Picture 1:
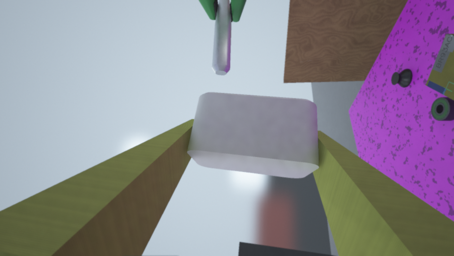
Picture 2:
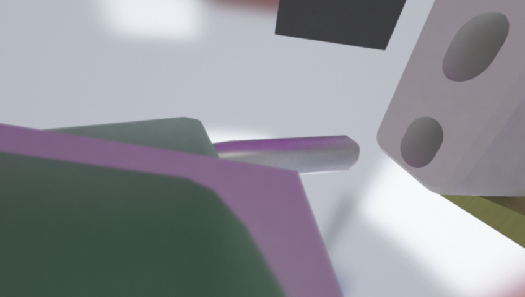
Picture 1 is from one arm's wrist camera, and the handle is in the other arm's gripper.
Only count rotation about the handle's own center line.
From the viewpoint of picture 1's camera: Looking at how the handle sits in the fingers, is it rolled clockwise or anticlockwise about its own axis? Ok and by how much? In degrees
Clockwise, 14 deg
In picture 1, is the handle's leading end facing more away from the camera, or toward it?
Toward
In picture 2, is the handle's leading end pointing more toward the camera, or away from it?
Away
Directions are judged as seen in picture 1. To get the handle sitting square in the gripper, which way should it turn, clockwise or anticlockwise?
Anticlockwise
